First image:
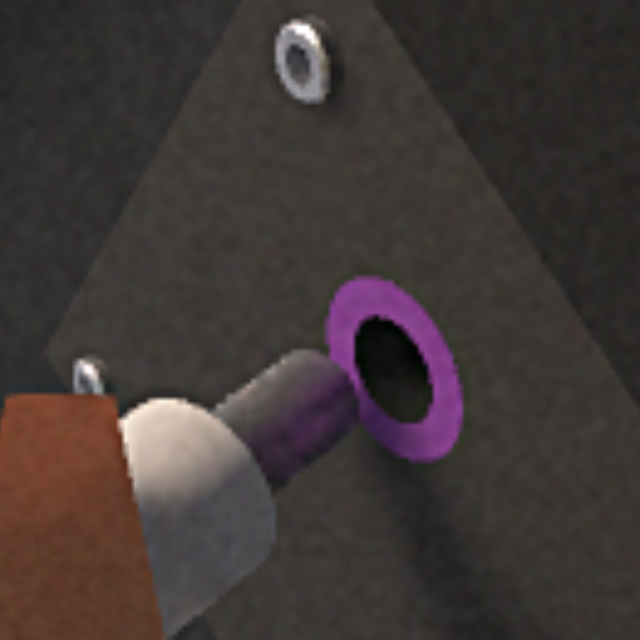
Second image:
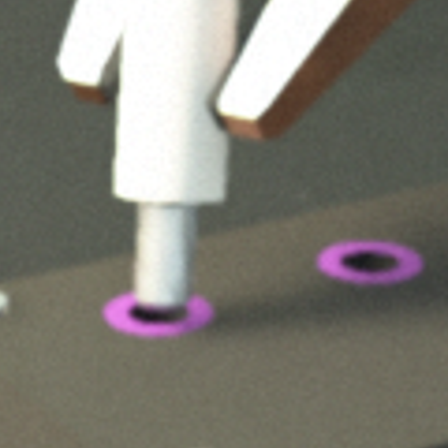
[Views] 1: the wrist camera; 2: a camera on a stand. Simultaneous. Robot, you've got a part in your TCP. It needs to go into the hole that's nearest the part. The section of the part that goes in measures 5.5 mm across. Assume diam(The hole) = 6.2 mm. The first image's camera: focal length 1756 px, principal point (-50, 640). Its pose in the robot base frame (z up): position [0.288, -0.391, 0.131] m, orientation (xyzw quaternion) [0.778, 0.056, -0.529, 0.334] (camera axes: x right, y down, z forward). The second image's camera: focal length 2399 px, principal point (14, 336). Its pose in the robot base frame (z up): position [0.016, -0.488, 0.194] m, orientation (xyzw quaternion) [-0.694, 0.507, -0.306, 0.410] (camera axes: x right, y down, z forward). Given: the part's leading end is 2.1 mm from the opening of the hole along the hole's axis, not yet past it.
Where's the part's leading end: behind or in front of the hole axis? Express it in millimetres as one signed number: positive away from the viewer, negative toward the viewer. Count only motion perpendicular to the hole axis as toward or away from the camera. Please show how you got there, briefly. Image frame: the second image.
The second image: tip at (163, 307), hole at (158, 313)
The first image: tip at (327, 388), hole at (392, 370)
Let g be the gap along the axis, d the offset away from the second image's camera, and s the offset to the right in the second image
s ≈ 0.4 mm
In the second image it looks 0.6 mm out along the axis: 0.91 g + 0.41 d = 0.6
In the first image it looks 3.5 mm out along the axis: 0.84 g - 0.51 d + 0.19 s = 3.5
Solving: g = 2.1 mm, d = -3.2 mm
Answer: -3.2
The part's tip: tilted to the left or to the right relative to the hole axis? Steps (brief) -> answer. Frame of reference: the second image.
Tip at (163, 307)
20 mm back along its center line: (176, 100)
If it were straight, that would be at (163, 110)
The difference has a component of 13.4 px to the right
At about 10.68 px/mm, that's 13.4 / 10.68 = 1.3 mm
Its back end leans asin(1.3 / 20) = 4° that way, so its tip points to the left
Answer: left
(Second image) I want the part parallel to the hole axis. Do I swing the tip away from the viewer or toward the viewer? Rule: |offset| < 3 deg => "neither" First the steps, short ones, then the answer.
If it were straight, the part would be seen about 66° from end-on
It's seen about 79° from end-on
Its back end leans 79 - 66 = 13° away from the viewer, so its tip points toward the viewer
Answer: away
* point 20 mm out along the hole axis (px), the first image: (82, 529)
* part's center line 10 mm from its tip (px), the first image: (209, 477)
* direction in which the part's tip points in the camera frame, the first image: [0.71, -0.53, 0.46]
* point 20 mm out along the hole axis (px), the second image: (158, 119)
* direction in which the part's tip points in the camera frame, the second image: [-0.05, 0.98, 0.20]
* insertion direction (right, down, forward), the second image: [0.03, 0.91, 0.42]
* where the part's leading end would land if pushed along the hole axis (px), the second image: (163, 326)
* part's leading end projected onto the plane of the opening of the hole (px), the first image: (357, 373)
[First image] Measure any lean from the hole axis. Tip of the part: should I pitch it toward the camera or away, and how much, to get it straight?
Toward, 11°
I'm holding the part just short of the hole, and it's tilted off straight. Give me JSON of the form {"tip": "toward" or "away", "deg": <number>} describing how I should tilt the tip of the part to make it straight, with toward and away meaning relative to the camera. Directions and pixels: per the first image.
{"tip": "toward", "deg": 11}
